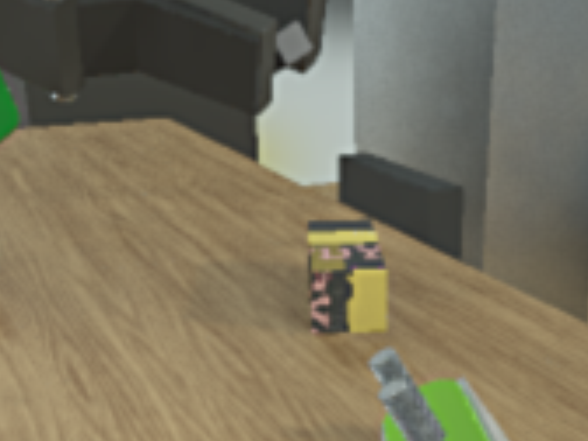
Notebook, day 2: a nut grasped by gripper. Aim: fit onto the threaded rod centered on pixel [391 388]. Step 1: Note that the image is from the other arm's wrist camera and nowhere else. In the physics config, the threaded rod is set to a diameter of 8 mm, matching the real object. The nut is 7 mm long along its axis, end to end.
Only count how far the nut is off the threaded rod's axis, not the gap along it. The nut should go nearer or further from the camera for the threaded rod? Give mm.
Nearer, 14.2 mm.

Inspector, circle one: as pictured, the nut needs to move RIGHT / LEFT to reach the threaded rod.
Left

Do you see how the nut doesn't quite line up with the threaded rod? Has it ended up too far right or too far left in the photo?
It's ended up too far right.

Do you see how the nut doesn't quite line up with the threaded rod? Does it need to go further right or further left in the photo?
It needs to go further left.
